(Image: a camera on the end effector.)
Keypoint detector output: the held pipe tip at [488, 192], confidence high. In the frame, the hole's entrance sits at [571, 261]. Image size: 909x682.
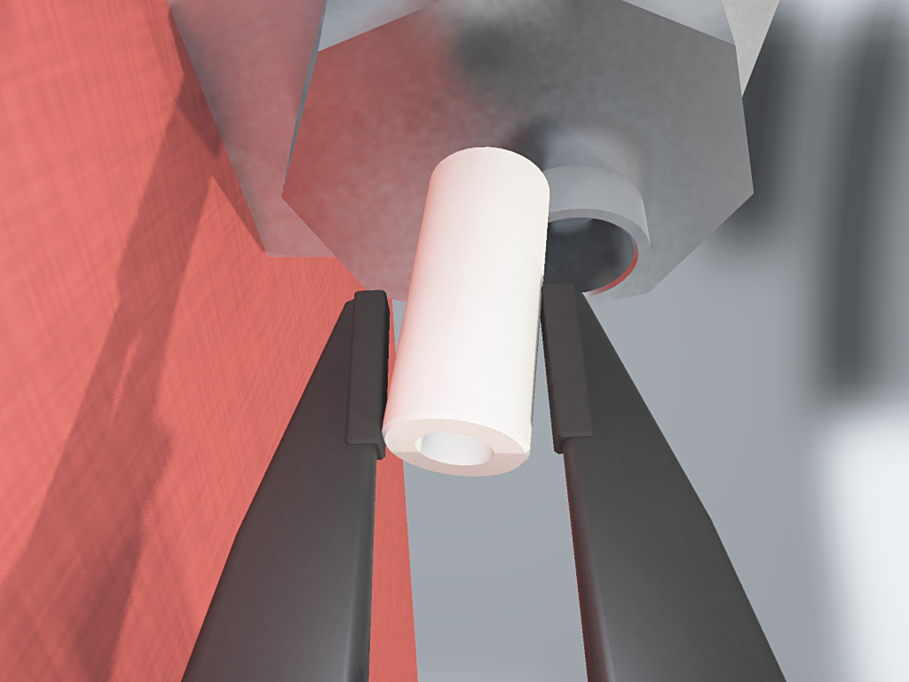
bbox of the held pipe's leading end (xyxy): [429, 147, 549, 232]
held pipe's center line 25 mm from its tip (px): [474, 300]
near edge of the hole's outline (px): [572, 220]
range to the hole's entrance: 17.0 cm
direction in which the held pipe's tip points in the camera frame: [0.13, -0.85, 0.51]
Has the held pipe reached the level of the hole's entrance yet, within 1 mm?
no
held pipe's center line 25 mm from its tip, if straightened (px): [490, 300]
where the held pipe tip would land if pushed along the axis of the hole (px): [488, 161]
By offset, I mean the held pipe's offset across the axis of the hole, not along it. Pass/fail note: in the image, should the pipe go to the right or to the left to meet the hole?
To the right
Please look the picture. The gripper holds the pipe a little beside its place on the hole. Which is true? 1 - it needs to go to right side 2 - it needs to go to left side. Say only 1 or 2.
1
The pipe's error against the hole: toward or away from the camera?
Toward
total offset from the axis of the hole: 37.4 mm
